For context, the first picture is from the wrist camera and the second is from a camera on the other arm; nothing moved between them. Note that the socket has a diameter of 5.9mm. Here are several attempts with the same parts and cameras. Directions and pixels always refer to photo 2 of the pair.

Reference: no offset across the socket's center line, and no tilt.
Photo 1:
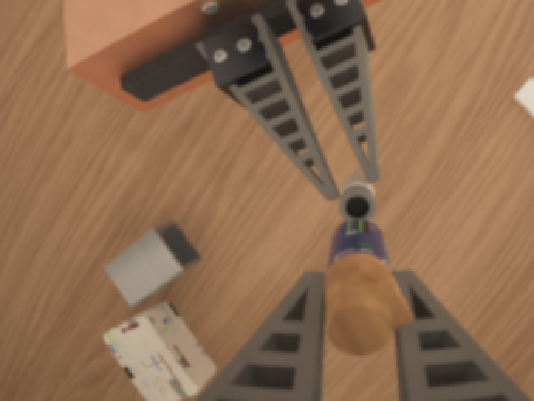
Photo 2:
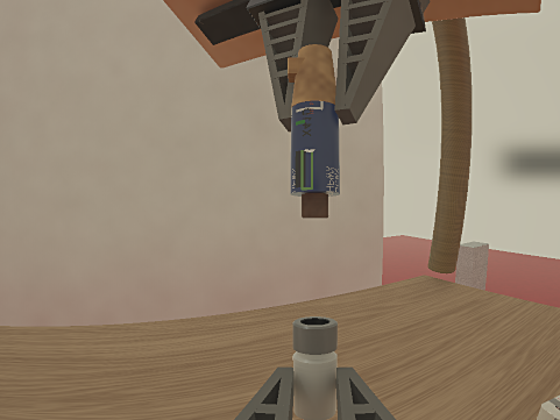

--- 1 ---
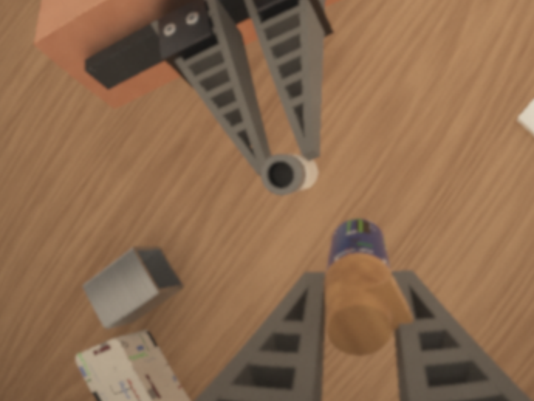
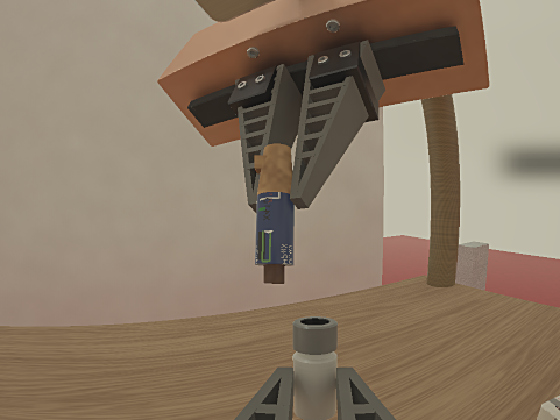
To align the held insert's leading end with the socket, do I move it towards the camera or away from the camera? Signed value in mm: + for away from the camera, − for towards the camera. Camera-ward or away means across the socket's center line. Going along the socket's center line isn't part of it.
-19.1
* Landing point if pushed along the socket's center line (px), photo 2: x=274, y=303

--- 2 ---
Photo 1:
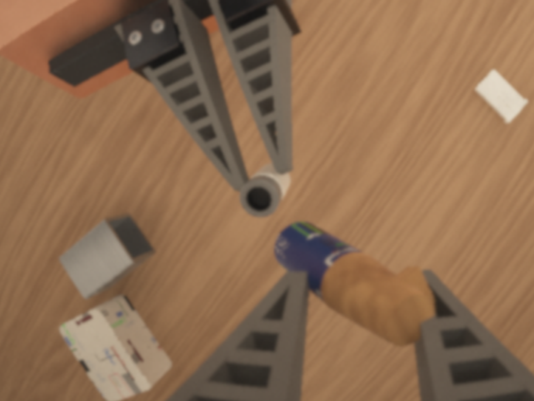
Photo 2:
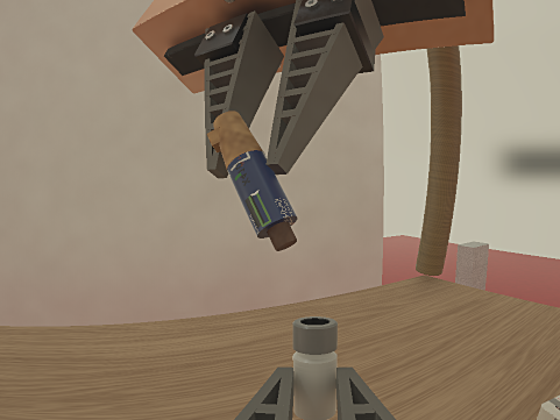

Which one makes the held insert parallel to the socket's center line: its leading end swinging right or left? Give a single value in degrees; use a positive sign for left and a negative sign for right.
27

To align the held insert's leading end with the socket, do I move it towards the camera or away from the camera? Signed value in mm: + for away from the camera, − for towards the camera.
-7.7
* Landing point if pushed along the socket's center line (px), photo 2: x=287, y=313

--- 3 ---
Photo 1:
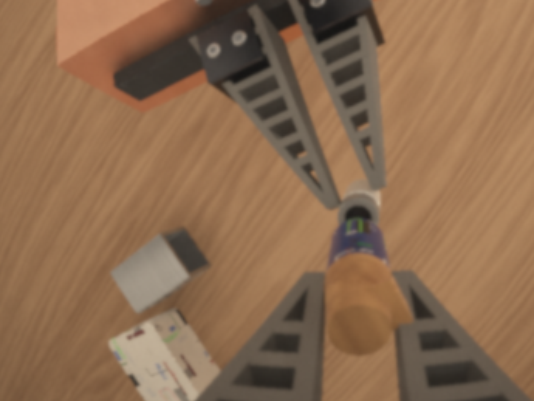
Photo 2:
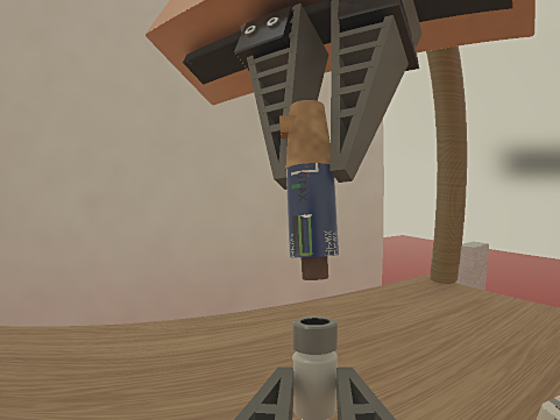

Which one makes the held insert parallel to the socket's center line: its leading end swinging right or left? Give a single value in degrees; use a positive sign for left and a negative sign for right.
3

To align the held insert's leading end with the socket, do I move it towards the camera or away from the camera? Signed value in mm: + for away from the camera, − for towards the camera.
-1.2
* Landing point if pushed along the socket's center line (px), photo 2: x=315, y=320

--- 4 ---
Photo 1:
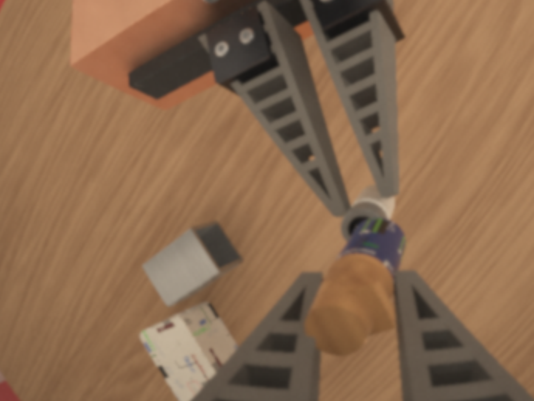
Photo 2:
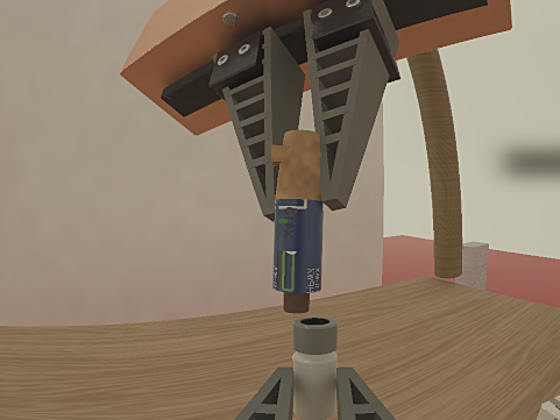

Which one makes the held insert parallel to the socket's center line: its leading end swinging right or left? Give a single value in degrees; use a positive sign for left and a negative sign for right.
-2

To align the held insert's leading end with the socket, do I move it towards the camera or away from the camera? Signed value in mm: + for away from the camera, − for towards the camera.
-2.1
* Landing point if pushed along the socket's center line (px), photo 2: x=296, y=319

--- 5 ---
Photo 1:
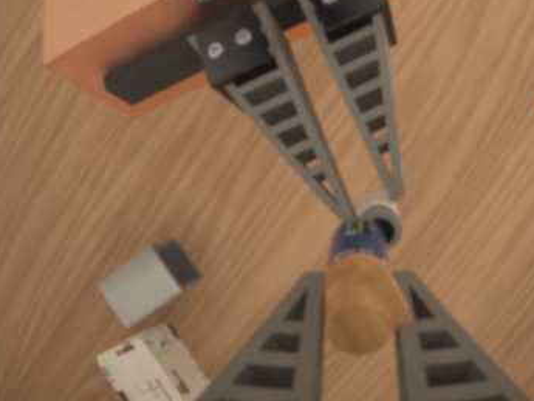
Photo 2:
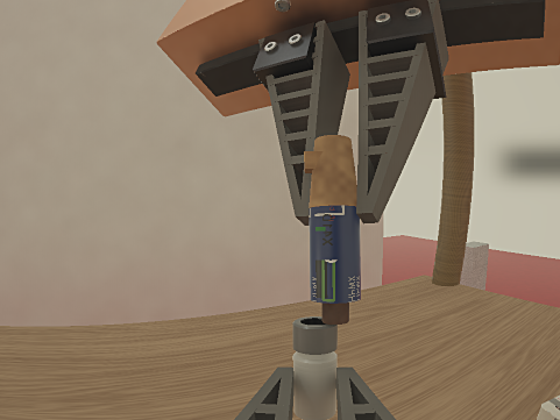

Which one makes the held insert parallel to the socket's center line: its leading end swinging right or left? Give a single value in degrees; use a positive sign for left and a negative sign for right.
1

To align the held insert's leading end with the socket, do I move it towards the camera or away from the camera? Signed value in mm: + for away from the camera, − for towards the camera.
1.2
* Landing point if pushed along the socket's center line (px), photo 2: x=335, y=322
